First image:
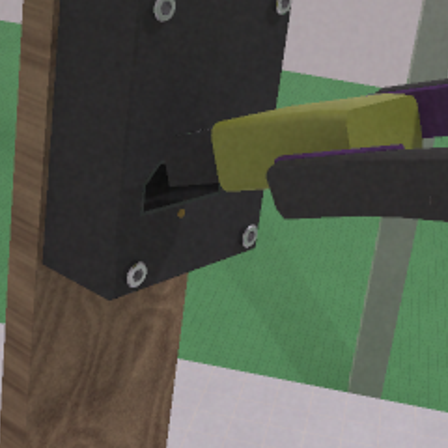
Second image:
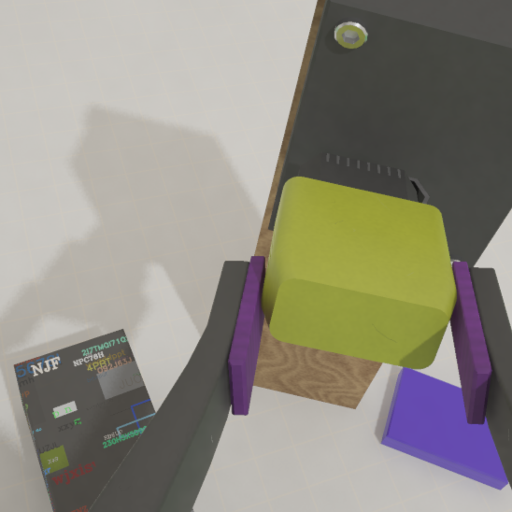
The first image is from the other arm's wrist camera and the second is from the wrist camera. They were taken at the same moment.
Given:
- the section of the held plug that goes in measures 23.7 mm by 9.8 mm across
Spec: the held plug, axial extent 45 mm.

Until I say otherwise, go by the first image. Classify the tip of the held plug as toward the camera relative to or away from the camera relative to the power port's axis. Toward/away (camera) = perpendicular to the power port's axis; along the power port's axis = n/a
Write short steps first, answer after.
The first image: tip at (203, 153), power port at (184, 179)
The second image: tip at (357, 181), power port at (369, 186)
Let g be the gap along the axis, d the offset away from the first image's camera, and s the offset downward in the first image
s ≈ -6.9 mm
In the first image it looks 1.4 mm out along the axis: 0.78 g + 0.62 d + 0.01 s = 1.4
In the second image it looks -2.6 mm across the axis (right is positive): 0.83 d - 0.56 s = -2.6
Solving: g = 8.1 mm, d = -7.8 mm
=> toward
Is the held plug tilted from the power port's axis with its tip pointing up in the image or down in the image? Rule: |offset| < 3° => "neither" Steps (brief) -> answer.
Tip at (203, 153)
30 mm back along its center line: (318, 141)
If it were straight, that would be at (317, 198)
The difference has a component of 53.5 px up in the image
At about 5.18 px/mm, that's 53.5 / 5.18 = 10.3 mm
Its rear end leans asin(10.3 / 30) = 20° that way, so its tip points down in the image
=> down
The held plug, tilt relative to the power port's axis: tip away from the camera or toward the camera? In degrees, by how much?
away, 8°
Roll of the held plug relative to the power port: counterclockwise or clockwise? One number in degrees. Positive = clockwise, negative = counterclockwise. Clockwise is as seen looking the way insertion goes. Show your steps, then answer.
Across its tip, its midline runs from (199, 130) to (207, 175)
Matched to the power port, that would run from (199, 130) to (206, 175)
So it's rolled about 1° counterclockwise
=> -1
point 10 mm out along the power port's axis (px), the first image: (218, 194)
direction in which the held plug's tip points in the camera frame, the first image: [-0.80, 0.05, 0.60]
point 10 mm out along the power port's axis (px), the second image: (364, 222)
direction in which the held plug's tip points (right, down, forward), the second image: [0.06, -0.46, 0.89]
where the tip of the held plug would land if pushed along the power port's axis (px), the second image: (361, 153)
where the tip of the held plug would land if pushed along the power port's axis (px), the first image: (176, 142)
